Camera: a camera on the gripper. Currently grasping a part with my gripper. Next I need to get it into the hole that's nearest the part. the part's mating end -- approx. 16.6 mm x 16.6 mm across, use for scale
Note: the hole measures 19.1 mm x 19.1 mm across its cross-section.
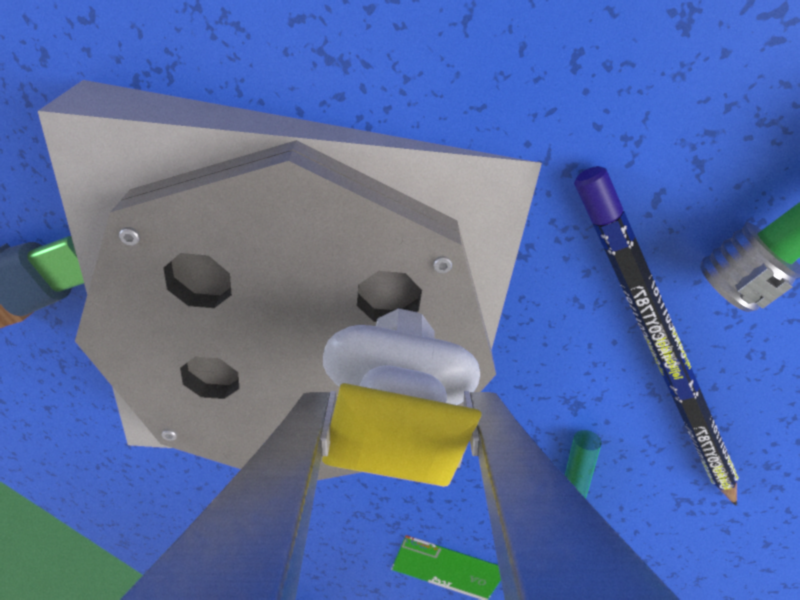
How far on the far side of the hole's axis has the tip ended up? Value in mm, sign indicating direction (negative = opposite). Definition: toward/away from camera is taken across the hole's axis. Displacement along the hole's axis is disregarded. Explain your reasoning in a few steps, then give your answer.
Tip at (403, 332), hole at (389, 298)
Gap along the axis ≈ 11.0 mm
Pushed straight in, it lands at (403, 309)
Its miss has a component of 10.8 px away from the camera
Scale that way ≈ 2.64 px/mm
Offset = 10.8 / 2.64 = 4.1 mm
So: 4.1

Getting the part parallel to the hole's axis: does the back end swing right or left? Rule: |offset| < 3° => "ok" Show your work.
Tip at (403, 332)
30 mm back along its center line: (399, 408)
If it were straight, that would be at (404, 409)
The difference has a component of 4.2 px left
At about 4.05 px/mm, that's 4.2 / 4.05 = 1.0 mm
Its back end leans asin(1.0 / 30) = 2° that way, so its tip points right
So: ok

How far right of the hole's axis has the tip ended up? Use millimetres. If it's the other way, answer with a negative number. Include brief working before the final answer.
Tip at (403, 332), hole at (389, 298)
Gap along the axis ≈ 11.0 mm
Pushed straight in, it lands at (403, 309)
Its miss has a component of 14.2 px right
Scale that way ≈ 3.3 px/mm
Offset = 14.2 / 3.3 = 4.3 mm
So: 4.3

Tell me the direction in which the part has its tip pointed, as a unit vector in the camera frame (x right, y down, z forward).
[0.03, -0.58, 0.81]
